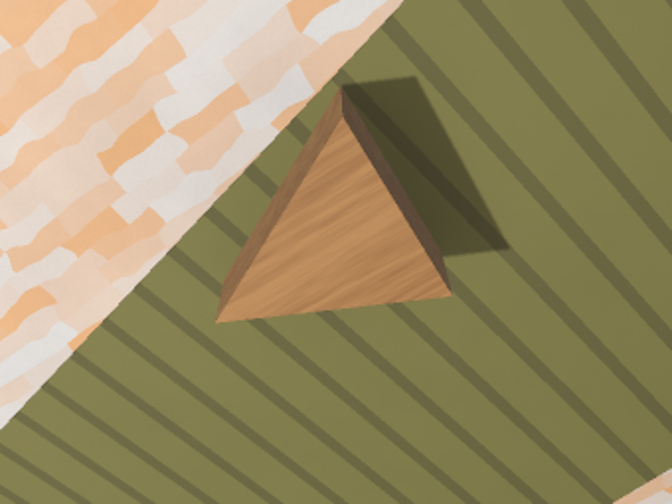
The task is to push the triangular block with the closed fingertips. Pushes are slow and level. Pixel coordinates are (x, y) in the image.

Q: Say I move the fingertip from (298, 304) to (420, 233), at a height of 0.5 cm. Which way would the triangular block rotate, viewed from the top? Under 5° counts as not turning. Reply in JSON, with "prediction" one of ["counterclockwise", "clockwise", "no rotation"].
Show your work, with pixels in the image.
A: In the image, it goes mostly right.
The center of mass is at (334, 230). Projected to the push's height, it's at (334, 216).
The push's line passes below the center of mass.
Pushing right, below the center of mass, turns it counterclockwise.
Answer: {"prediction": "counterclockwise"}
